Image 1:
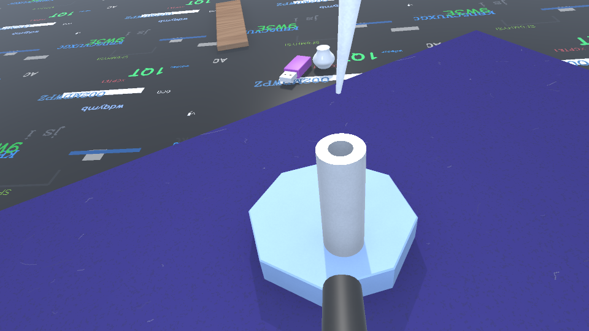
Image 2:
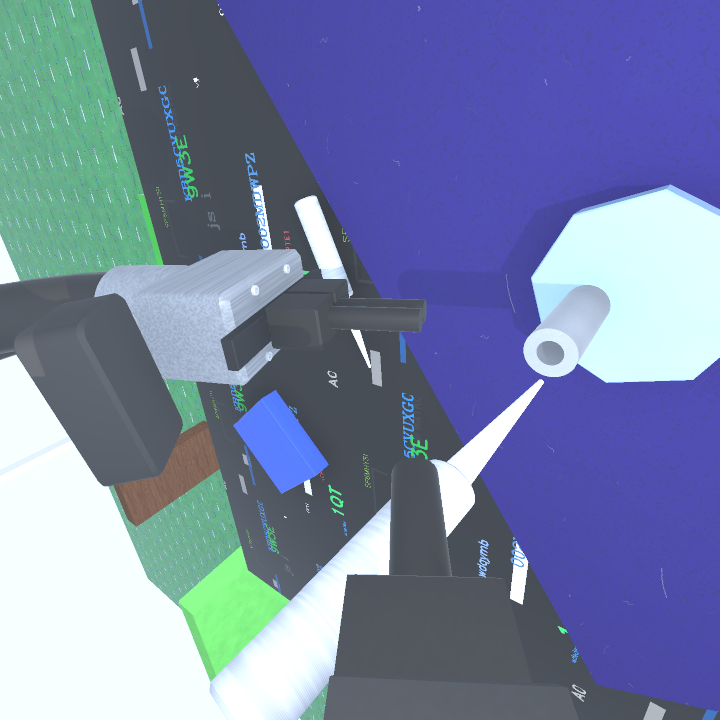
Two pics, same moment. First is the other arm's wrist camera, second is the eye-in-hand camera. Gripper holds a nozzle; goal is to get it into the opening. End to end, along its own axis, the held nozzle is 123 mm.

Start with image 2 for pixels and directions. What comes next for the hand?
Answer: Swing the nozzle's tail end 7° right and 8° up in the image, pivoting on its tip. Shift the nozzle 4 mm left. Then push it straight in.

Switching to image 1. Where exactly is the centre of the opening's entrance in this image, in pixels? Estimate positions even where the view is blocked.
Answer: (340, 148)

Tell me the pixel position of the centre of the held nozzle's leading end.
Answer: (338, 92)

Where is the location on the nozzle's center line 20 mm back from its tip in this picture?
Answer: (344, 42)

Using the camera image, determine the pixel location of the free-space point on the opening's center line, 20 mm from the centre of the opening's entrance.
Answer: (339, 104)

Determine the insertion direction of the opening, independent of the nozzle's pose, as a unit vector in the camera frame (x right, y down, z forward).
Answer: [0.10, 0.75, 0.65]

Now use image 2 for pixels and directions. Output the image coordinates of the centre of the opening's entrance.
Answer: (550, 353)

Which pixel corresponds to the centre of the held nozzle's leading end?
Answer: (541, 381)

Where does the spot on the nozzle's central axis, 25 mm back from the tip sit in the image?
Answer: (503, 423)

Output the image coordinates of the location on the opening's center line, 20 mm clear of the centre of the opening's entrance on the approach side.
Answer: (532, 375)

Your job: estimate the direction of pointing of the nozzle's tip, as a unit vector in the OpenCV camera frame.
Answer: [0.68, -0.48, 0.56]

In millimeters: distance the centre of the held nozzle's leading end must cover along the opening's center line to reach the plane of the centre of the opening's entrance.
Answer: 23 mm

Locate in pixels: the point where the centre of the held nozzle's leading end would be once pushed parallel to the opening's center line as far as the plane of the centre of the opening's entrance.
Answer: (560, 355)

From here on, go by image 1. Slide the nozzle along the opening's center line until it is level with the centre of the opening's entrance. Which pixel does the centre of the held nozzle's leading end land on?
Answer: (340, 142)

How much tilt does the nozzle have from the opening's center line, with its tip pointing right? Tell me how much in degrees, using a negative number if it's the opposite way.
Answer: -7

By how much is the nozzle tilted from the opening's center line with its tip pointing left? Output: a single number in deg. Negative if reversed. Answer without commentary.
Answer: 7

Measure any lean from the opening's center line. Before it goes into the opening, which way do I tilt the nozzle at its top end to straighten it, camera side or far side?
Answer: Far side
